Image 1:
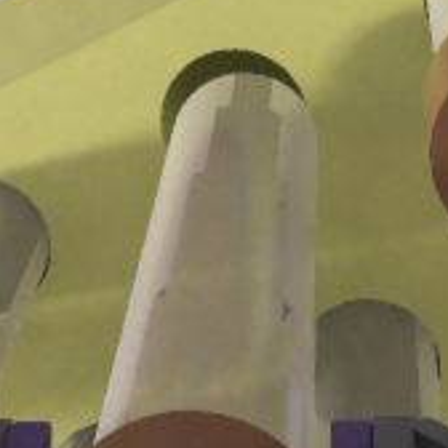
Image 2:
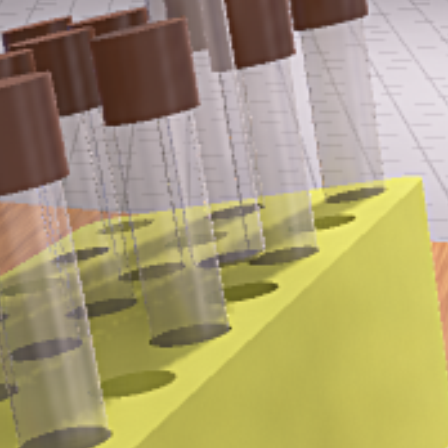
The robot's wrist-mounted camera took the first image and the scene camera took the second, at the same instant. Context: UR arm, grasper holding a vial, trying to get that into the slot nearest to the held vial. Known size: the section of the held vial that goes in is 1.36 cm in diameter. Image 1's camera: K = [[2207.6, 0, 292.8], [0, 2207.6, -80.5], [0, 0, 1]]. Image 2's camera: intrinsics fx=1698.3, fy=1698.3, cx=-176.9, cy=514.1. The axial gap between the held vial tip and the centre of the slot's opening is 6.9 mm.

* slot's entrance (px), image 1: (234, 120)
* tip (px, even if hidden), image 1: (245, 140)
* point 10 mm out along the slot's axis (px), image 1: (228, 150)
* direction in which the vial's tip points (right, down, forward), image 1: [0.02, -0.18, 0.98]
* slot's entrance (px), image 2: (240, 292)
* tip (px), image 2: (229, 259)
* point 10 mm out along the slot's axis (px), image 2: (231, 241)
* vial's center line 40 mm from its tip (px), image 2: (191, 44)
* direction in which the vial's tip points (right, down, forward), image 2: [0.24, 0.93, 0.29]
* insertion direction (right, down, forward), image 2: [0.23, 0.93, 0.29]
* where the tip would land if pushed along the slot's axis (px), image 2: (234, 294)
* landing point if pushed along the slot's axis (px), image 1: (249, 120)
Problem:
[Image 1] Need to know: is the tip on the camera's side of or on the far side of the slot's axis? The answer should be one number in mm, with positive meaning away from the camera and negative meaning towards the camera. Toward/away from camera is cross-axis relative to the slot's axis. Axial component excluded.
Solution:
-0.3
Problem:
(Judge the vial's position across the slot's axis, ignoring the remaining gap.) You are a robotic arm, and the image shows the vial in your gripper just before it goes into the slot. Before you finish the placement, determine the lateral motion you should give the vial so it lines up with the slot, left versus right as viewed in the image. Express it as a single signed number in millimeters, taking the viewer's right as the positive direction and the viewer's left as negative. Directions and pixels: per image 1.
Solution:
-1.4 mm
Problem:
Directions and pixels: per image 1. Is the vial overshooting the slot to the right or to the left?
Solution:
right
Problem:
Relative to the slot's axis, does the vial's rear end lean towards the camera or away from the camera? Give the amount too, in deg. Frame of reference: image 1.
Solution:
0°
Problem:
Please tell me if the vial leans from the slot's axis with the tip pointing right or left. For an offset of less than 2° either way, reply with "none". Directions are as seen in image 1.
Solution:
none
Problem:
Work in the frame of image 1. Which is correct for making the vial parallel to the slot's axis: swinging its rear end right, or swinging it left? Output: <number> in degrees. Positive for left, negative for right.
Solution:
1
